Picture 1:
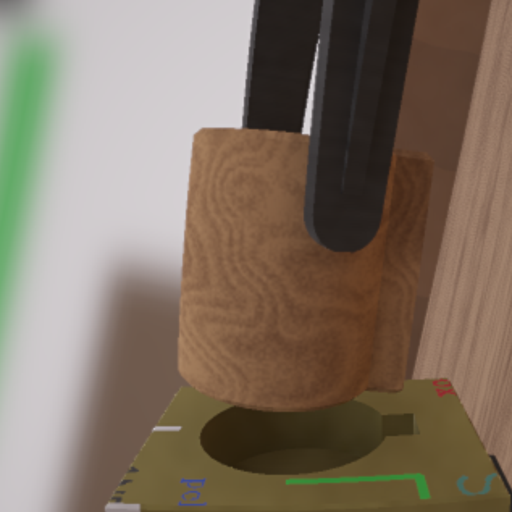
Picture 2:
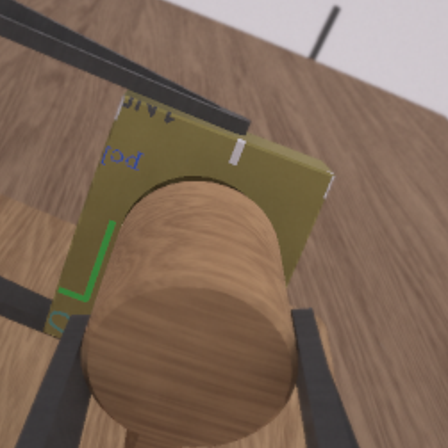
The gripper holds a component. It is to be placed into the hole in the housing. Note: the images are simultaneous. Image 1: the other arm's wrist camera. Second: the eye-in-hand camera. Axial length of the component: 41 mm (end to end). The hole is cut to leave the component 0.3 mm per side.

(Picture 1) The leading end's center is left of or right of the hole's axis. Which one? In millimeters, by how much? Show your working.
Leading end at (273, 375), hole at (293, 428)
Gap along the axis ≈ 10.7 mm
Pushed straight in, it lands at (278, 429)
Its miss has a component of 14.8 px left
Scale that way ≈ 5.42 px/mm
Offset = 14.8 / 5.42 = 2.7 mm
Answer: left, 2.7 mm
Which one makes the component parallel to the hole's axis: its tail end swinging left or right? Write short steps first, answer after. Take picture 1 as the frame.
Leading end at (273, 375)
30 mm back along its center line: (289, 205)
If it were straight, that would be at (264, 204)
The difference has a component of 24.9 px right
At about 5.96 px/mm, that's 24.9 / 5.96 = 4.2 mm
Its tail end leans asin(4.2 / 30) = 8° that way, so its leading end points left
Answer: left
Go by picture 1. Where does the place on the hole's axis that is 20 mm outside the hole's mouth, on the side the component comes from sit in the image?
(285, 323)
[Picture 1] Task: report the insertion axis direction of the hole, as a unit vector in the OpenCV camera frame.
[0.01, 0.98, 0.22]
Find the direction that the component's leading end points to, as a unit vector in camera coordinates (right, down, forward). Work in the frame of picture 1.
[-0.13, 0.97, 0.20]
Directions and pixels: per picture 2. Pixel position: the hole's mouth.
(194, 250)
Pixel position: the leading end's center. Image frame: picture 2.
(197, 254)
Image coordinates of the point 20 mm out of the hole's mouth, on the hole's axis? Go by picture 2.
(194, 282)
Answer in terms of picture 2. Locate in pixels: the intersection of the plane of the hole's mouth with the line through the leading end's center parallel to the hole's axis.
(197, 239)
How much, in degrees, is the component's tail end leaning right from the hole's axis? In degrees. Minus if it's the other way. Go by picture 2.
-3
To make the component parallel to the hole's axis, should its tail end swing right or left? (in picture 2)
right
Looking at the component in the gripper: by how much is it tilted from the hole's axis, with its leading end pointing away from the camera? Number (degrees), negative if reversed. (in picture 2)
-8
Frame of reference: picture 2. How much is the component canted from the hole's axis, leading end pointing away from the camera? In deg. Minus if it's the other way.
-8
